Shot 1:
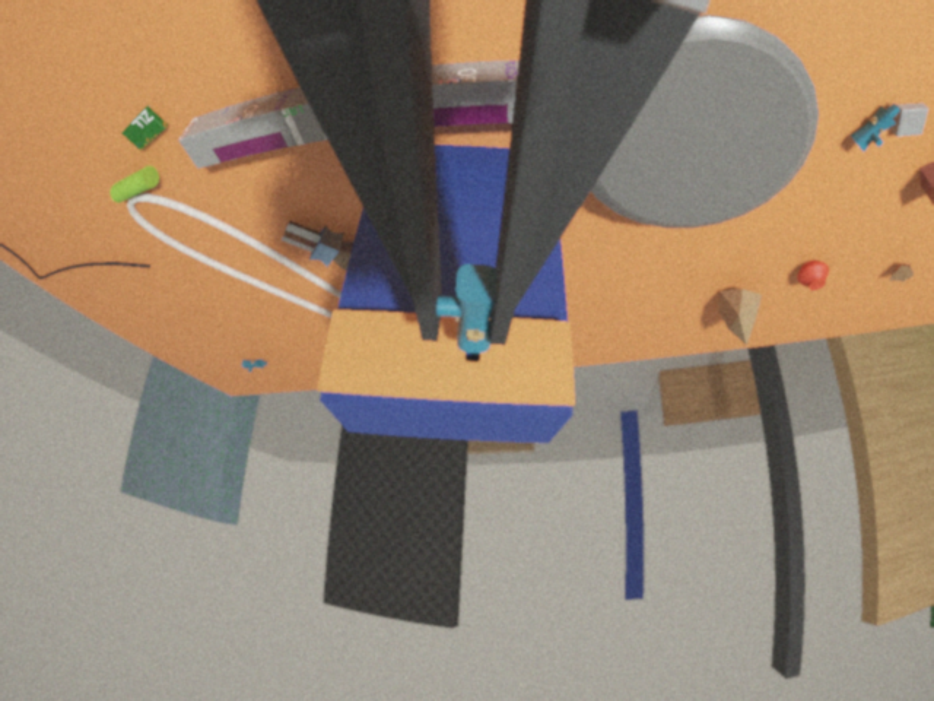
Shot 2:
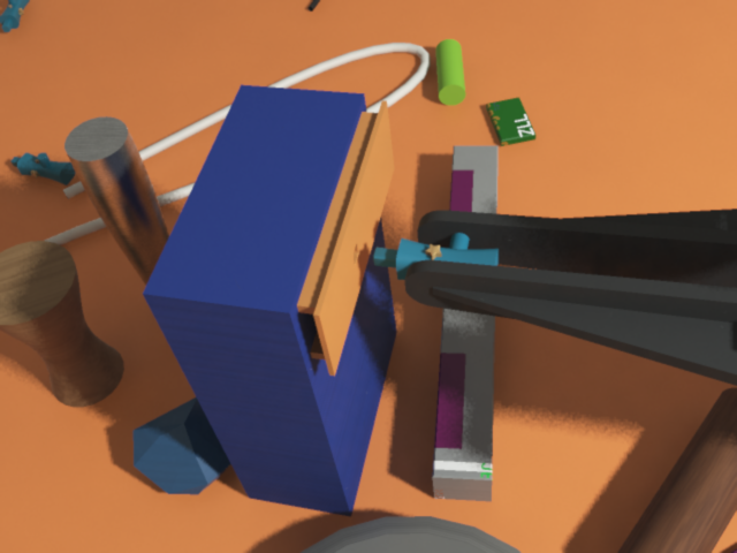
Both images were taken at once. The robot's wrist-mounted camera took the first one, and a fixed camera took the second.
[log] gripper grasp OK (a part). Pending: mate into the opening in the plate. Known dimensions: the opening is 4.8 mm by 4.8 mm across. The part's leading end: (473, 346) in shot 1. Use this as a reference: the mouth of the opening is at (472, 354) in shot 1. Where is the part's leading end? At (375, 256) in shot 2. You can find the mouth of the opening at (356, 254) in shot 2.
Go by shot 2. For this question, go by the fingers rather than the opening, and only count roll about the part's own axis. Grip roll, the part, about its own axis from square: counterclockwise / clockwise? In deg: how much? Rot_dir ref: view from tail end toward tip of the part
Can't tell exactly from this view: somewhere between 13 degrees clockwise and 15 degrees counterclockwise. I'd look again from closer, or from another side.

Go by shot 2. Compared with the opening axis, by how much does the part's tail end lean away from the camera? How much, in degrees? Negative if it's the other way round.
0

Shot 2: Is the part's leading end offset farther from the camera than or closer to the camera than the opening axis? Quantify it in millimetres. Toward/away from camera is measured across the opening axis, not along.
0.0 mm

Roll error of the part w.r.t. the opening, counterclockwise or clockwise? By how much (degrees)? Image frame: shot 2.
Hard to tell from this view: probably between 3 degrees clockwise and 24 degrees counterclockwise. I'd look again from closer, or from another side.
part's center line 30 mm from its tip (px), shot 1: (477, 293)
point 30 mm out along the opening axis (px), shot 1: (476, 305)
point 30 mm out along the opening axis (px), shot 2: (459, 265)
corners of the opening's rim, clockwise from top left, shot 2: (356, 242), (358, 253), (355, 265), (353, 255)
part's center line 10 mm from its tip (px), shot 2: (409, 260)
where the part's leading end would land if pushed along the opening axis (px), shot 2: (356, 254)
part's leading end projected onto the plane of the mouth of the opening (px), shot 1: (472, 354)
